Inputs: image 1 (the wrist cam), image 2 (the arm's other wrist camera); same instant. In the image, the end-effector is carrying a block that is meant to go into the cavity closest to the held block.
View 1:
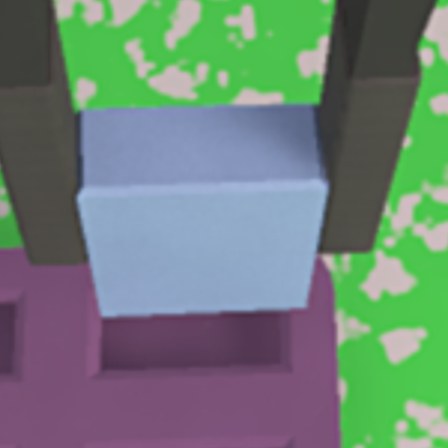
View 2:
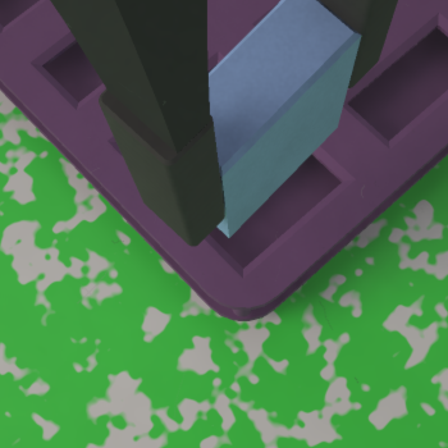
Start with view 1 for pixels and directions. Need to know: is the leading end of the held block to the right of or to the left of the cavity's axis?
Right
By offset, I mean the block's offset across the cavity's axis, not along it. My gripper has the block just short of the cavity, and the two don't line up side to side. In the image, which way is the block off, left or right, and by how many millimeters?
Right, 4.4 mm
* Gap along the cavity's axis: 22.6 mm
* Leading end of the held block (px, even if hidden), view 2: (259, 162)
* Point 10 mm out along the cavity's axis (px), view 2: (275, 181)
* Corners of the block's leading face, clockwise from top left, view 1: (105, 248), (292, 241), (298, 305), (107, 313)
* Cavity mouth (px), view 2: (273, 201)
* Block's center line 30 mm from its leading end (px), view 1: (200, 162)
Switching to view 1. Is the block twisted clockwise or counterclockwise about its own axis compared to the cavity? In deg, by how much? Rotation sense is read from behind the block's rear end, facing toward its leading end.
Counterclockwise, 3 degrees
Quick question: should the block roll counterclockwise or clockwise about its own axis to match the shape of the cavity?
Clockwise
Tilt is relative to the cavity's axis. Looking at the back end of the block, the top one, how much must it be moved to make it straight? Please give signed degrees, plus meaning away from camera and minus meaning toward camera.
-2°
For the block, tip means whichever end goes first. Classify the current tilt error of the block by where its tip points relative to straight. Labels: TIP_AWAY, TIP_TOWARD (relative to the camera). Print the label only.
TIP_TOWARD
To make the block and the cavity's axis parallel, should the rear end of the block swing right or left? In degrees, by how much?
Left, 6 degrees
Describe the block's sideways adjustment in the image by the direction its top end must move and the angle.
Left, 6°
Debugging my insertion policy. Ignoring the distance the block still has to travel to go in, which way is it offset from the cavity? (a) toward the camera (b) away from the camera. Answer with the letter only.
a
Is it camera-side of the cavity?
Yes.
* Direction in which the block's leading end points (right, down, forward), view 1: [-0.06, 0.32, 0.94]
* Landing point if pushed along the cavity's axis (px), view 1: (214, 332)
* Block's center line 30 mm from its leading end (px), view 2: (260, 87)
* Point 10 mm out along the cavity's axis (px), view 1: (182, 305)
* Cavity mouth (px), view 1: (188, 328)
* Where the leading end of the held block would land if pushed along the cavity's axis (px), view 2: (255, 211)
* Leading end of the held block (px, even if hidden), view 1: (201, 276)
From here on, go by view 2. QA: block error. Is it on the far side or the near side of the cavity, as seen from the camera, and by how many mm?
Near side, 2.9 mm
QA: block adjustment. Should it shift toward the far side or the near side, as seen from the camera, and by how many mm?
Far side, 2.9 mm
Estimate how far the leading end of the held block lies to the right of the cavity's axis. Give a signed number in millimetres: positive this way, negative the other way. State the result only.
-3.9
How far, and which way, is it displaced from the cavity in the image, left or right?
3.9 mm left
